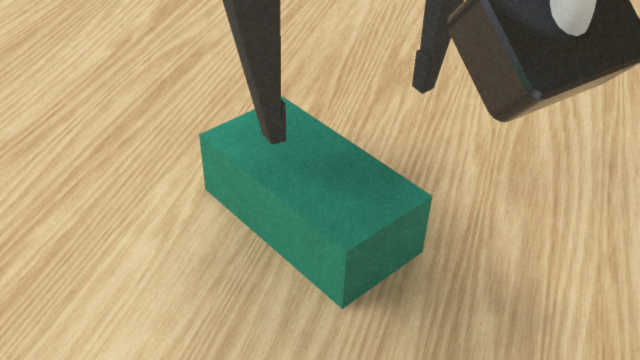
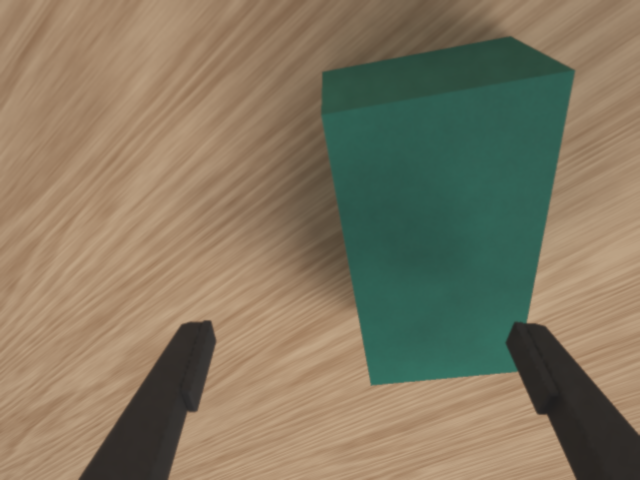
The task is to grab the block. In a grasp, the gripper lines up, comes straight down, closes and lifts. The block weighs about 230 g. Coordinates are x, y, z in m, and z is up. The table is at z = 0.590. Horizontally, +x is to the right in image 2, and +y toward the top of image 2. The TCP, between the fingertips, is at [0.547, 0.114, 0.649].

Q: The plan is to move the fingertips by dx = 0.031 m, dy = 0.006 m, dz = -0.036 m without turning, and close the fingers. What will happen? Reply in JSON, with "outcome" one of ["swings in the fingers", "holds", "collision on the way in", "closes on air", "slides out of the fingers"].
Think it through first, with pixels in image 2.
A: Open fingertips: [326, 237] and [568, 237]
Their height above the table: 0.023 m
Way in: clear.
The fingers overlap it by 0.016 m from their tips.
Width at the pads: 0.058 m
Once gripped, the pads press on it about 10° from head-on.
Weight: about 230 g
Center of mass: [430, 237], 0.003 m horizontally from the middle of where it's gripped
The pads can hold that.
Answer: {"outcome": "holds"}

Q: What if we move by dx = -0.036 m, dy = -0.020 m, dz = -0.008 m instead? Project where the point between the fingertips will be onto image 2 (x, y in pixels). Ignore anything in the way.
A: [245, 351]
